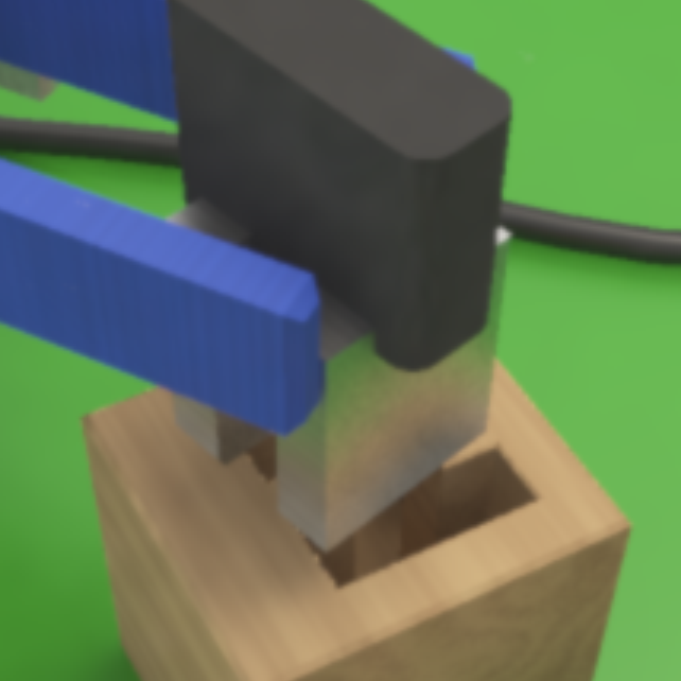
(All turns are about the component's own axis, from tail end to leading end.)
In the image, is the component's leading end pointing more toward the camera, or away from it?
away

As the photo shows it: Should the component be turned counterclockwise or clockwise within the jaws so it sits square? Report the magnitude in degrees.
20 deg counterclockwise

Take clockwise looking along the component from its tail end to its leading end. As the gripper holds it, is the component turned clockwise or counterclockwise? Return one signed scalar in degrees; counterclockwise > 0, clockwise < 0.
-20

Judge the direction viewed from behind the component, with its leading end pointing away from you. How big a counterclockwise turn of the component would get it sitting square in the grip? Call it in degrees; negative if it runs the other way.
20
